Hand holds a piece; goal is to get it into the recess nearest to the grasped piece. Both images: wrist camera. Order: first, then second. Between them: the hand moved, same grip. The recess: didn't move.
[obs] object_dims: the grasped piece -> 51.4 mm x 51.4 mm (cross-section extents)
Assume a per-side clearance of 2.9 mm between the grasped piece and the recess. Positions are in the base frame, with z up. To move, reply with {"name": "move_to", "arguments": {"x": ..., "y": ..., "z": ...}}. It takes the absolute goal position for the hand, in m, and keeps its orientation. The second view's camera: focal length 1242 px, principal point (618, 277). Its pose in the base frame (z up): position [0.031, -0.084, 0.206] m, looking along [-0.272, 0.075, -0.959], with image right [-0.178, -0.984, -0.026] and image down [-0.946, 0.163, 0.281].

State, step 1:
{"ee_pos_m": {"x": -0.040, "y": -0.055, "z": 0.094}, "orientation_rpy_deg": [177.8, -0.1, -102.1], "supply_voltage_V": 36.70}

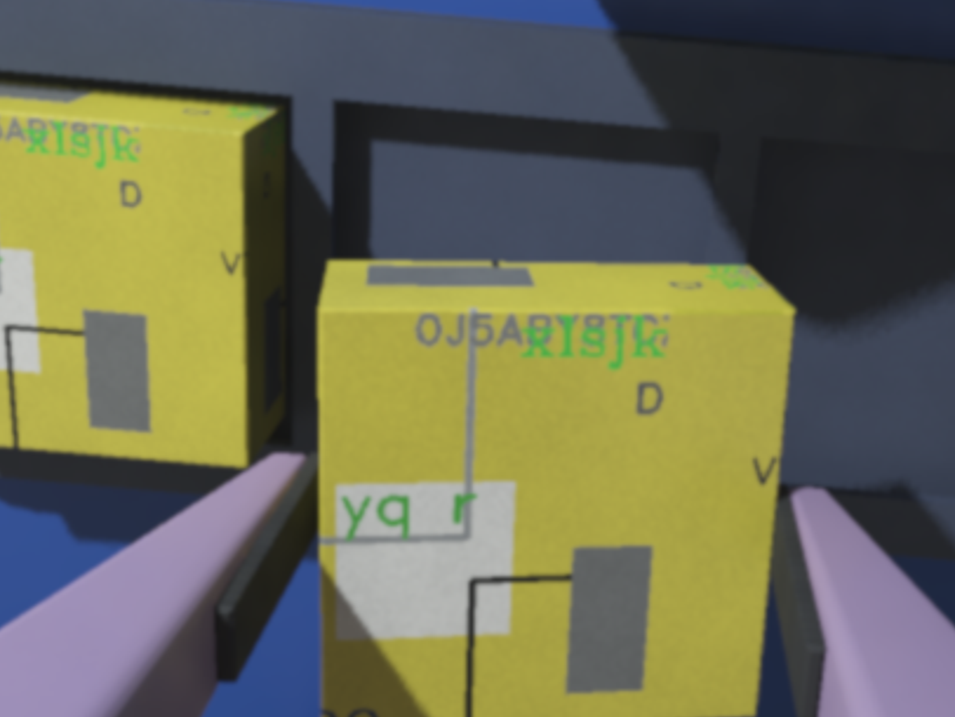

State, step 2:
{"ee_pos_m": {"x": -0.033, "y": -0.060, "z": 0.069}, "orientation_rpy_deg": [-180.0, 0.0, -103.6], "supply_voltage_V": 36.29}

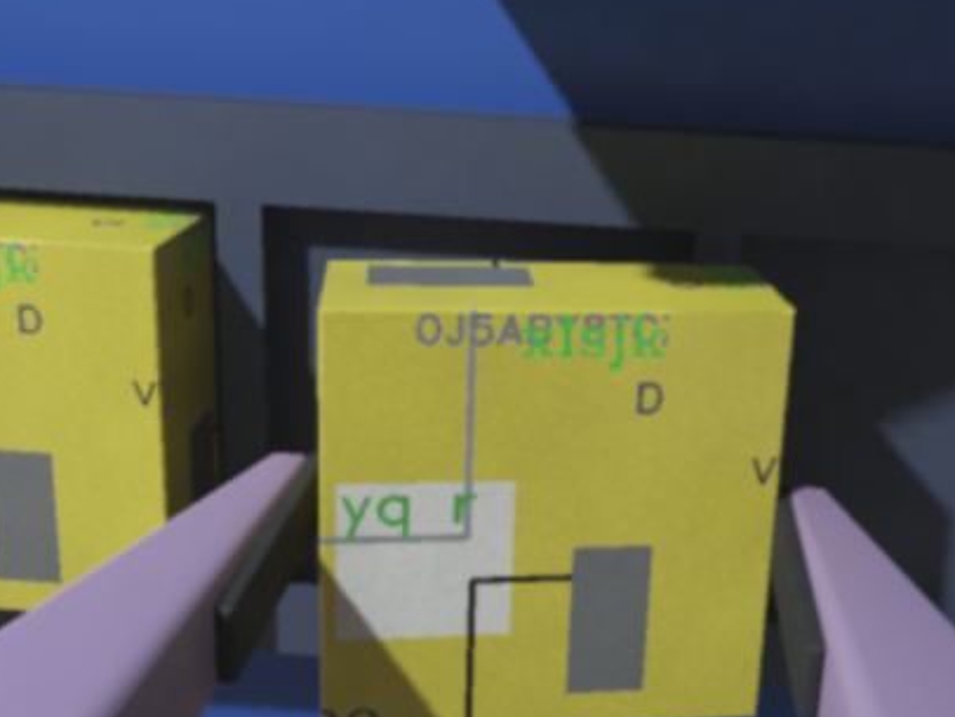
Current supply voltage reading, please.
36.29 V
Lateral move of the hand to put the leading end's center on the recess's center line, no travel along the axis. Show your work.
Now at {"x": -0.033, "y": -0.060, "z": 0.069}
Move by {"x": 0.002, "y": 0.010, "z": 0.000}
x: -0.033 + 0.002 = -0.031
y: -0.060 + 0.010 = -0.050
z: 0.069 + 0.000 = 0.069
Final answer: {"name": "move_to", "arguments": {"x": -0.031, "y": -0.050, "z": 0.069}}
